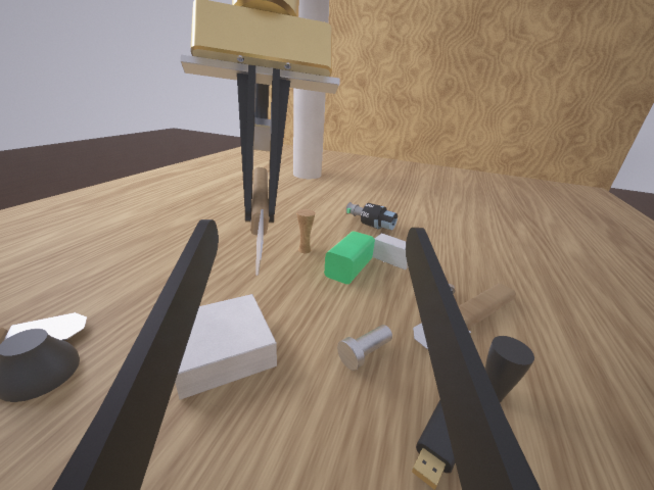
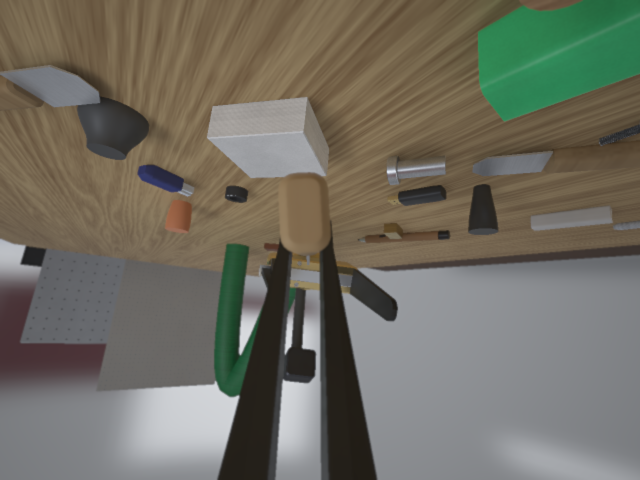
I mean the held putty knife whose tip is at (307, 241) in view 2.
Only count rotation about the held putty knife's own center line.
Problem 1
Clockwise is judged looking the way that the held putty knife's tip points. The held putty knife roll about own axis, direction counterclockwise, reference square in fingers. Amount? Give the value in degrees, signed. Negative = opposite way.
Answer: +5
